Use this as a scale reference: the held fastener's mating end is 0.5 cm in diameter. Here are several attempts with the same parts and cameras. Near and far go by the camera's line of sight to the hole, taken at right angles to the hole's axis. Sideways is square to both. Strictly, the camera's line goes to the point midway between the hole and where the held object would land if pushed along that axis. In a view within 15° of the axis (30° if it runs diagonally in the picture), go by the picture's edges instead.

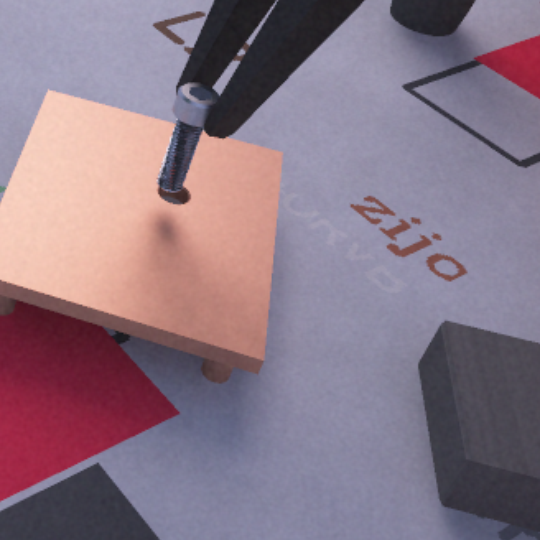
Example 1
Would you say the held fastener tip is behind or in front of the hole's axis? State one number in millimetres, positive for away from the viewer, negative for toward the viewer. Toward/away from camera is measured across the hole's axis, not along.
-4.0

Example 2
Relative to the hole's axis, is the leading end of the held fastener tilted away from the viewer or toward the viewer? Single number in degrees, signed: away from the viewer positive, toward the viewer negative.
-2

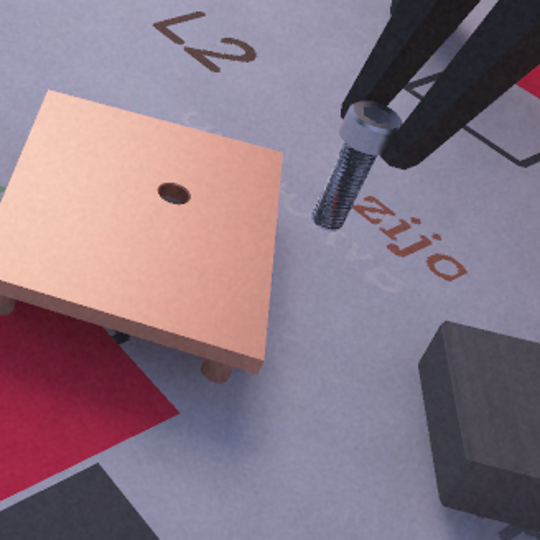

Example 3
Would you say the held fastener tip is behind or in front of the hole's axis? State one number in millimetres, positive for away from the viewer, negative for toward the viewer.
-23.9

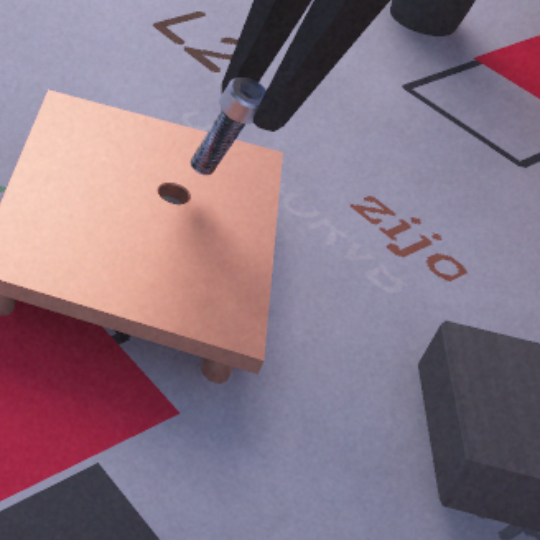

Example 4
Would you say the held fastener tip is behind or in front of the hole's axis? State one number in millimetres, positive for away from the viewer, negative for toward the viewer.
2.7

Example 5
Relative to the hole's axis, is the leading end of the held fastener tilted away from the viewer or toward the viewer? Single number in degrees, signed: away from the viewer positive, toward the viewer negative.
6

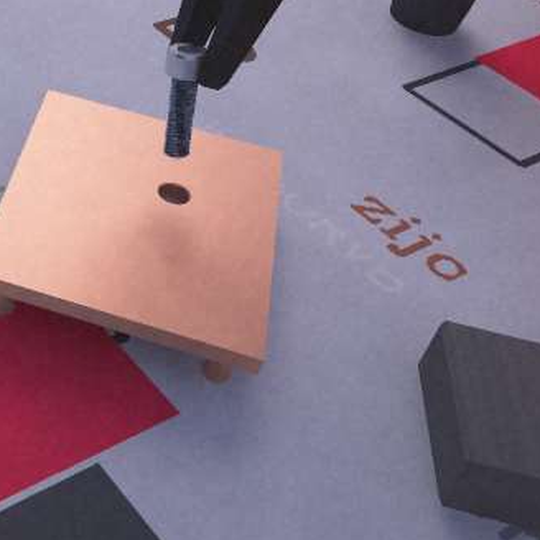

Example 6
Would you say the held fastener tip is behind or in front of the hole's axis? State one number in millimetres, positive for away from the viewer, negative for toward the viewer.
0.2

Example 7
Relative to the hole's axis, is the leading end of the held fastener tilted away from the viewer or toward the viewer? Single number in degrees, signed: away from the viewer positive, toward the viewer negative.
-9

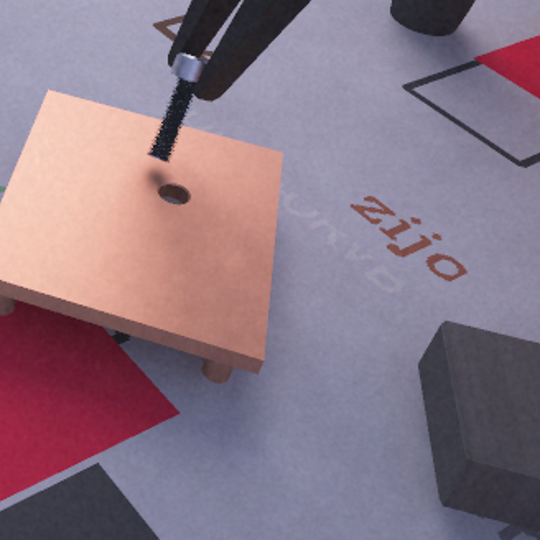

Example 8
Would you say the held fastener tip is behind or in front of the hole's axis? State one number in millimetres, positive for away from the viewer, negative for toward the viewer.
5.9

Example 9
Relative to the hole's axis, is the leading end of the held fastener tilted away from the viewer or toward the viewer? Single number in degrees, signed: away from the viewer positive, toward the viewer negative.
-33

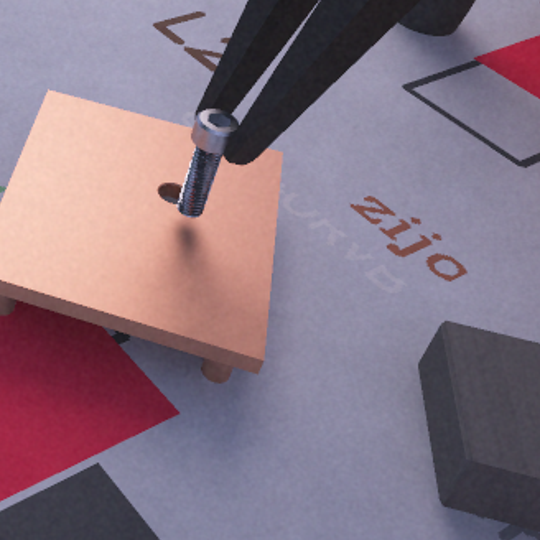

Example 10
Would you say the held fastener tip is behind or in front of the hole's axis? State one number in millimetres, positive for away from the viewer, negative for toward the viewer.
-6.6

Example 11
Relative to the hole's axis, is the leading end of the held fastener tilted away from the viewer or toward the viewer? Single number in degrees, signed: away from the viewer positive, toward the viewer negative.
0

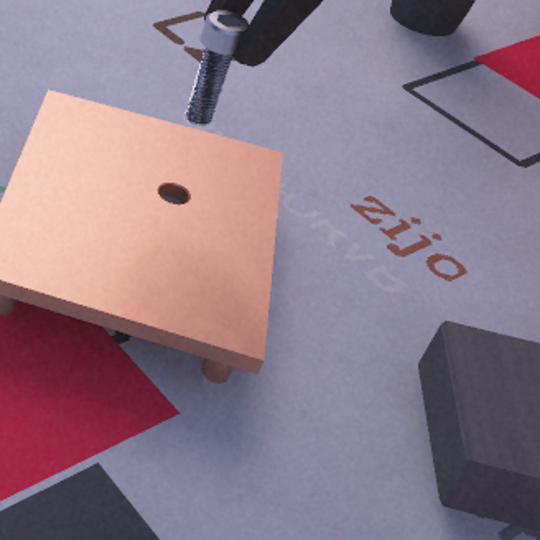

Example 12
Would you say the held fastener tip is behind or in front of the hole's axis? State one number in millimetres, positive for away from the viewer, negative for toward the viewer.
0.0

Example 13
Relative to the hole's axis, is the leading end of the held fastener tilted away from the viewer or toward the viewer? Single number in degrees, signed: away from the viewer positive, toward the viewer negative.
0
